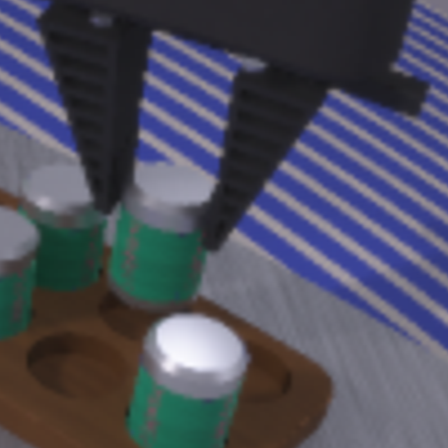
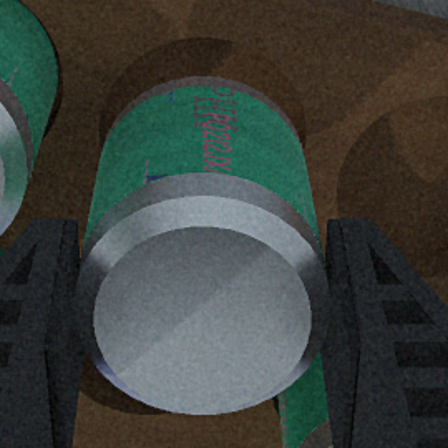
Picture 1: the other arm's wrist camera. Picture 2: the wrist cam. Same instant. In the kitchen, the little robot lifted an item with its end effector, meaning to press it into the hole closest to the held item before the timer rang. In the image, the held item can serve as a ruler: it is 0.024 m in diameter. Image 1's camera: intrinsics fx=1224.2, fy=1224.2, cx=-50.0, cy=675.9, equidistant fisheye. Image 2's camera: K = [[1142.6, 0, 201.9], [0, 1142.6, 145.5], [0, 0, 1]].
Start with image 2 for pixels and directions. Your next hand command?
It's lined up and straight, so guide it straight in.
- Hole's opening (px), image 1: [147, 314]
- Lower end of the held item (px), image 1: [151, 290]
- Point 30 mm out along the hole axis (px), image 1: [166, 222]
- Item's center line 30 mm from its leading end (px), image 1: [171, 196]
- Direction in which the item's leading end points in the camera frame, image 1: [-0.06, 0.58, 0.82]
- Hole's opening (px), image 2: [202, 135]
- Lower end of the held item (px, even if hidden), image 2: [202, 164]
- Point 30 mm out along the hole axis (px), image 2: [202, 255]
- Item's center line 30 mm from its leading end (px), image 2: [202, 299]
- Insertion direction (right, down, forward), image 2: [0.00, -0.41, 0.91]
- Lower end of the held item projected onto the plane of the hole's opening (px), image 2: [202, 136]
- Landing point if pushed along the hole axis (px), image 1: [146, 314]
